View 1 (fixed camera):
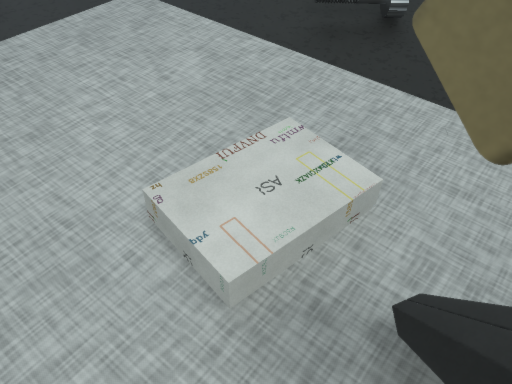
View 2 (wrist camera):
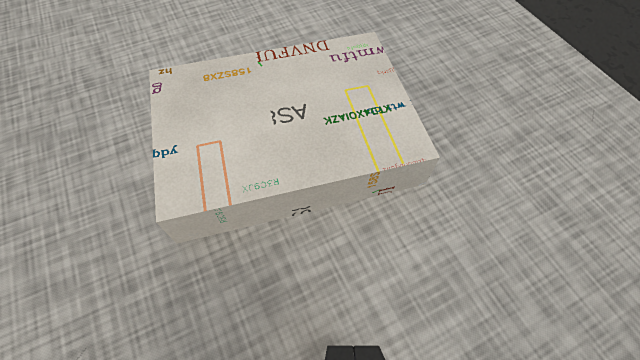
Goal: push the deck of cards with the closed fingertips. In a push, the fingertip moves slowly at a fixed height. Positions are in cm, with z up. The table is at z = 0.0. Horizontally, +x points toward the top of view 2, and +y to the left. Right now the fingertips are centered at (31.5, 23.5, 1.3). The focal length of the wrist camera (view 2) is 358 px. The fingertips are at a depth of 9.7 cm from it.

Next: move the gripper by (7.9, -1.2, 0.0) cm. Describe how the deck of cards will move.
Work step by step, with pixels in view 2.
The push goes from (351, 358) to (373, 127).
In view 2, it goes mostly up.
The center of mass is at (285, 126). Projected to the push's height, it's at (285, 120).
The push's line passes right of the center of mass.
Pushing up, right of the center of mass, turns it counterclockwise.
Answer: It slides, and turns counterclockwise by about 25° (seen from above).
